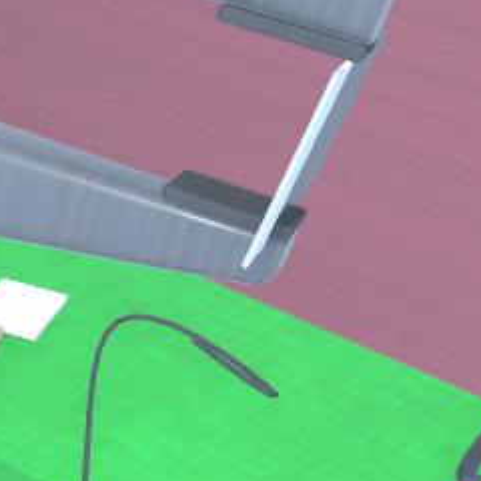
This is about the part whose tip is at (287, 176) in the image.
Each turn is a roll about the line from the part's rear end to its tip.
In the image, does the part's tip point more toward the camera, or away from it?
toward
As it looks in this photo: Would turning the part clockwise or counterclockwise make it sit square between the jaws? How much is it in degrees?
counterclockwise, 5°
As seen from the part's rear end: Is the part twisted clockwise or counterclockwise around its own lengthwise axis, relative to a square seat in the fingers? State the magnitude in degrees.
counterclockwise, 5°
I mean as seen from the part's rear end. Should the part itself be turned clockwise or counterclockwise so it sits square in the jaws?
clockwise
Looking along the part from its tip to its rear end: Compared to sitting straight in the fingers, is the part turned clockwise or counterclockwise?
clockwise
